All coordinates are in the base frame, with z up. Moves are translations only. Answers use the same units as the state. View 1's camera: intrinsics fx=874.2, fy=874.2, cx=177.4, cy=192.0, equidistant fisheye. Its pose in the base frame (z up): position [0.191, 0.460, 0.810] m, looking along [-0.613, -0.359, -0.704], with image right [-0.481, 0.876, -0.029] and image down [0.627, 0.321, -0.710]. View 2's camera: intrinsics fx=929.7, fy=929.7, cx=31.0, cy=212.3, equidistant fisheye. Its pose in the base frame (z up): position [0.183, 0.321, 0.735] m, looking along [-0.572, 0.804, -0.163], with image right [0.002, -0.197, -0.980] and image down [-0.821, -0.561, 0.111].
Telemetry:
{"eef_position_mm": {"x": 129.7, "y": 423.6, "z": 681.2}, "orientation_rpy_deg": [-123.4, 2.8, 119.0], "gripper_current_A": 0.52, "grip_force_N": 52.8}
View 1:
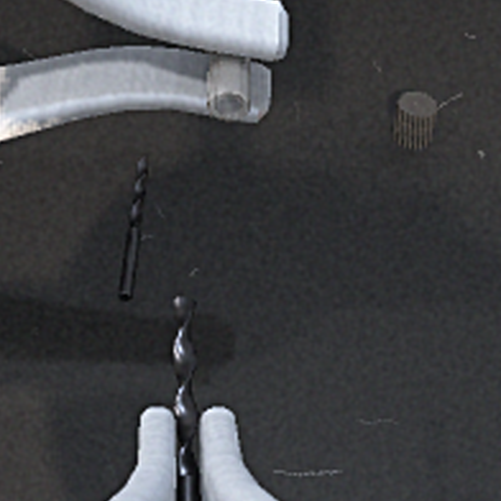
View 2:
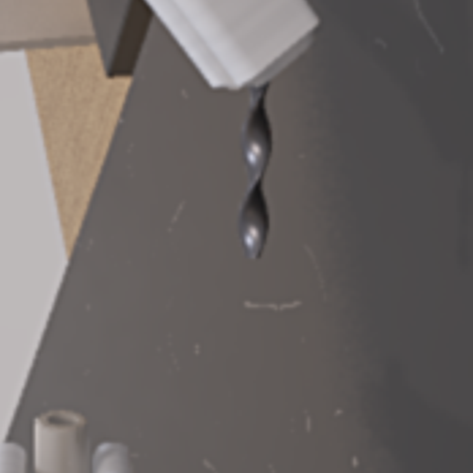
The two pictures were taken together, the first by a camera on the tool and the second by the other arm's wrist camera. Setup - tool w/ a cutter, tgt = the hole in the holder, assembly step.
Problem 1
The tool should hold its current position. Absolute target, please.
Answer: {"x": 129.7, "y": 423.6, "z": 681.2}
